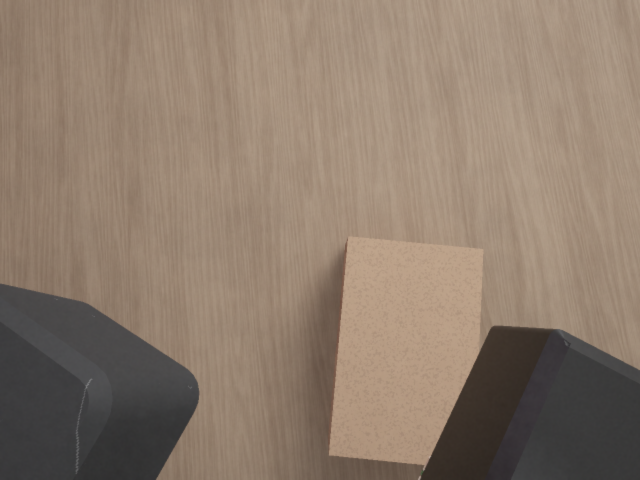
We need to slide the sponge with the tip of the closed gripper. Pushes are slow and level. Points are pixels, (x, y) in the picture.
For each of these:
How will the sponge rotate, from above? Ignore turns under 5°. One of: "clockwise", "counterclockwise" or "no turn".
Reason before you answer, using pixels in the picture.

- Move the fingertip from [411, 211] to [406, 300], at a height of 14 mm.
Center of mass: [403, 346]
The line of the push goes through the center of mass.
That leaves almost no lever to turn it.
Answer: no turn
